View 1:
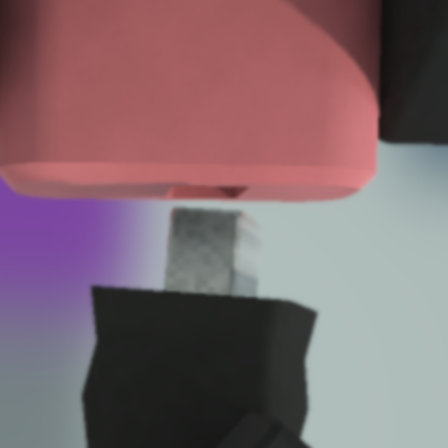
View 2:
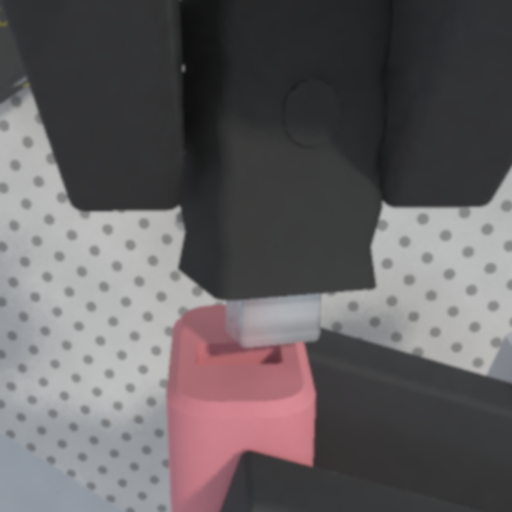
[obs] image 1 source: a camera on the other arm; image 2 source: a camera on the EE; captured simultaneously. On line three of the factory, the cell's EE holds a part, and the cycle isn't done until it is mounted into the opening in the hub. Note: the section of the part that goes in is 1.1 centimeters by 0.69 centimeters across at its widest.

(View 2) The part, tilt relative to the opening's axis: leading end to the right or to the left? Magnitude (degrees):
left, 1°
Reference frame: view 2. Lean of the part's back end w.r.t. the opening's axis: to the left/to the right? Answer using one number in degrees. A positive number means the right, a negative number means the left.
1
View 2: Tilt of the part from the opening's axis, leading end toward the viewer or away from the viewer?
toward
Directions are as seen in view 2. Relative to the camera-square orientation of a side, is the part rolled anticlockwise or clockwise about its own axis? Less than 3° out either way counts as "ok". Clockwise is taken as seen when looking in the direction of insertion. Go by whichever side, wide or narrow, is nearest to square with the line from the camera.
anticlockwise
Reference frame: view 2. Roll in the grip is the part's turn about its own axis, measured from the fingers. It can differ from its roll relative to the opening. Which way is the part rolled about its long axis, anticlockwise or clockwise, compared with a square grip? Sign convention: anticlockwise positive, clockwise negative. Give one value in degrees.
19
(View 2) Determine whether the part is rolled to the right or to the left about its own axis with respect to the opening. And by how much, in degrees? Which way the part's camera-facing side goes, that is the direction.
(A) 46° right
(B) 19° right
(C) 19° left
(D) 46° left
B
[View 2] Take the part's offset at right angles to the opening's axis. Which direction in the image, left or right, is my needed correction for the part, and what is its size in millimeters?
Left, 4 mm
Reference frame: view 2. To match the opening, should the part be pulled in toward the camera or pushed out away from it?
Pushed out
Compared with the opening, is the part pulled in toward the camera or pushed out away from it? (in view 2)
Pulled in
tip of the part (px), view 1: (218, 216)
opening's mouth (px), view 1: (205, 192)
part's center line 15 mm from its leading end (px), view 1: (204, 373)
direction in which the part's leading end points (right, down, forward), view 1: [0.09, -0.99, -0.07]
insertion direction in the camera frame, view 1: [0.01, -1.00, -0.10]
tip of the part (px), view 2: (272, 336)
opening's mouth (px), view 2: (238, 353)
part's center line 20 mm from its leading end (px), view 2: (277, 180)
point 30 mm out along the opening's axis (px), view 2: (237, 119)
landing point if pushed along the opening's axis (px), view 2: (271, 355)
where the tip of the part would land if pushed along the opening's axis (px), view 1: (219, 187)
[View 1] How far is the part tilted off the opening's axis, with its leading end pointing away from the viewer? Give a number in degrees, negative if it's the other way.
2
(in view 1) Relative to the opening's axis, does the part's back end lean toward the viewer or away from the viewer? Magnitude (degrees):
toward, 2°
